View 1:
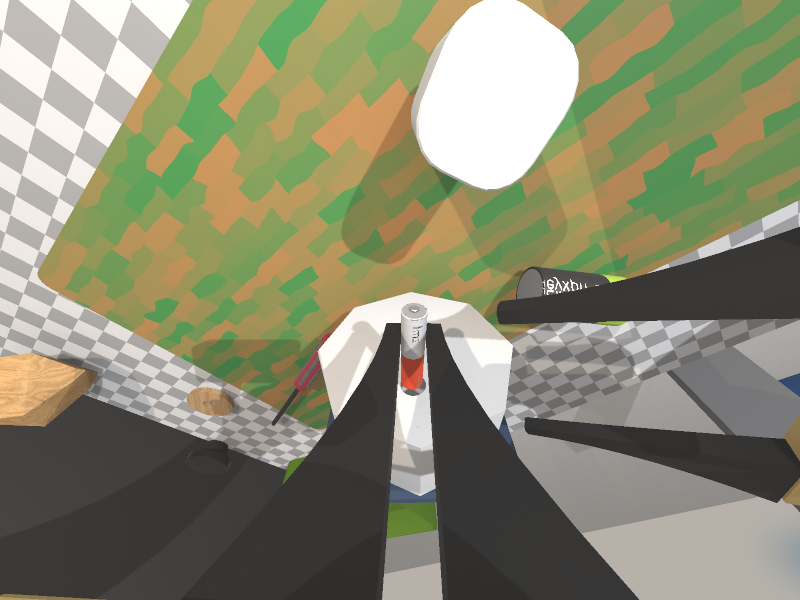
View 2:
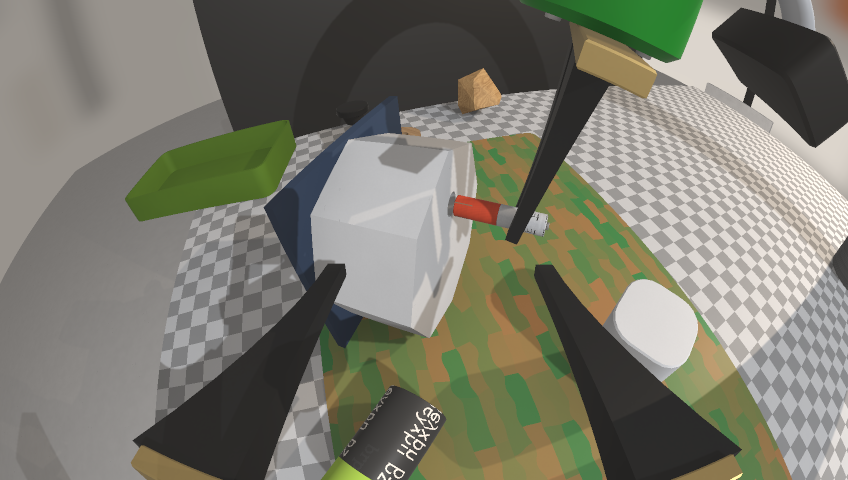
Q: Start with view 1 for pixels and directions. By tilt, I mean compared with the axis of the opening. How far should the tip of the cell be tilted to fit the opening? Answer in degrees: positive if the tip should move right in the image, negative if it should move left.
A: +2°
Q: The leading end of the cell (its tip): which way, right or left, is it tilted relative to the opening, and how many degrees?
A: Left, 2°
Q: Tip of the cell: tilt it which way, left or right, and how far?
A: 2° to the right
